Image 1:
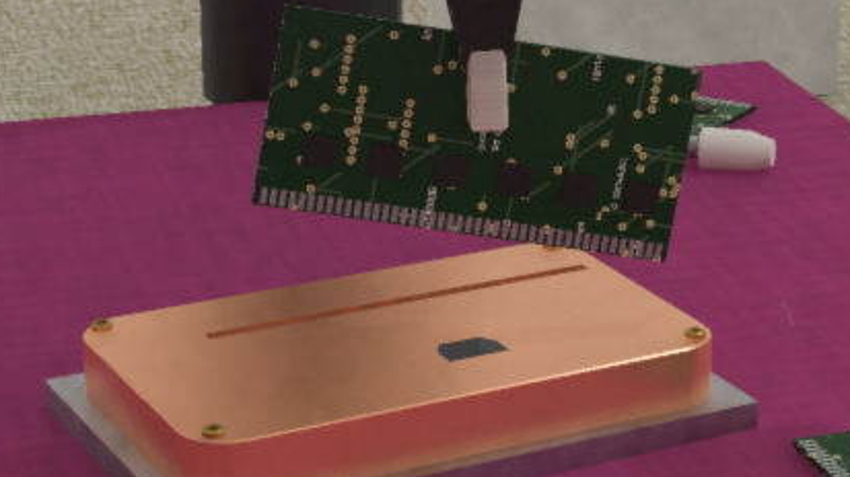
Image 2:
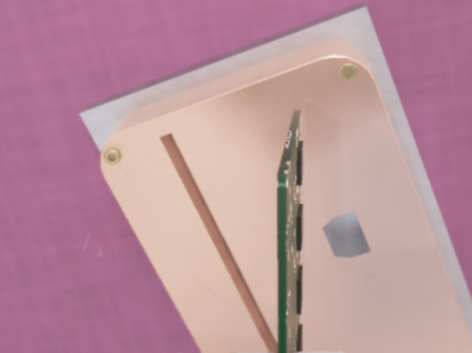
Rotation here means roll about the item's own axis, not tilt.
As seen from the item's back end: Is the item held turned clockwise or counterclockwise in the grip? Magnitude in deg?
Clockwise, 1°

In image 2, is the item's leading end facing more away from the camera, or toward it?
Away
